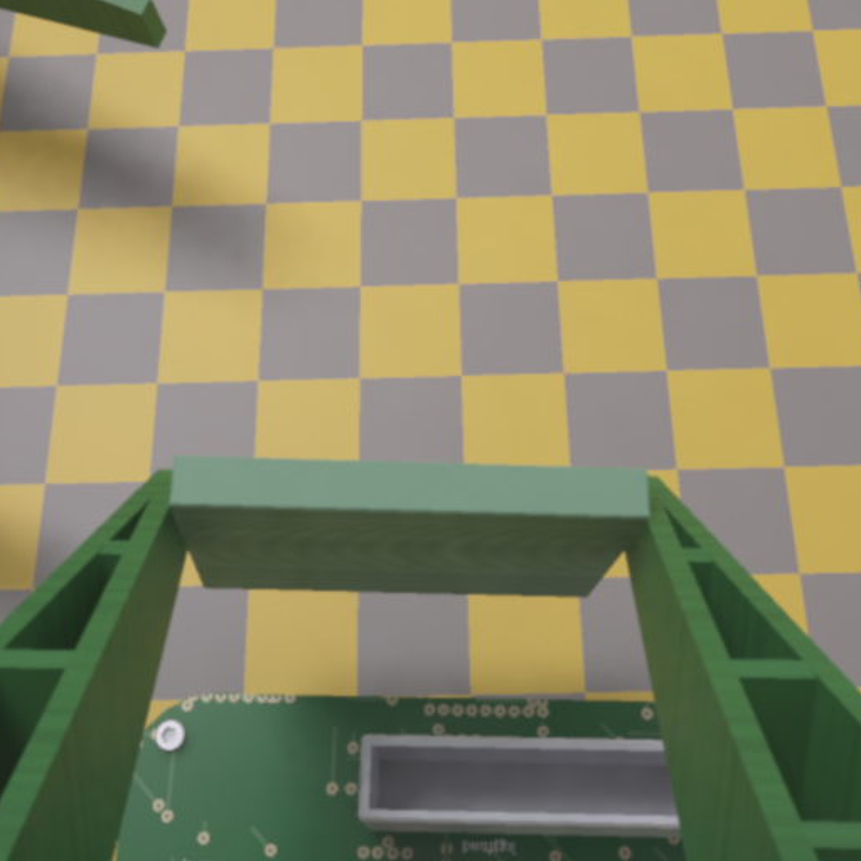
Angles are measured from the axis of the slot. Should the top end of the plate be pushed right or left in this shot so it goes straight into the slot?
Left.

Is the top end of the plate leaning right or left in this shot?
Right.

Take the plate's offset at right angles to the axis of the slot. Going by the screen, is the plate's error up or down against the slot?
The error is up on the screen.

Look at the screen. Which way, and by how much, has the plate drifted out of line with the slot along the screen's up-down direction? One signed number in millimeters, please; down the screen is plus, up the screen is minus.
-23.8 mm

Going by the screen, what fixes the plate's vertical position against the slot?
Bring it lower

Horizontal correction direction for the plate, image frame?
right
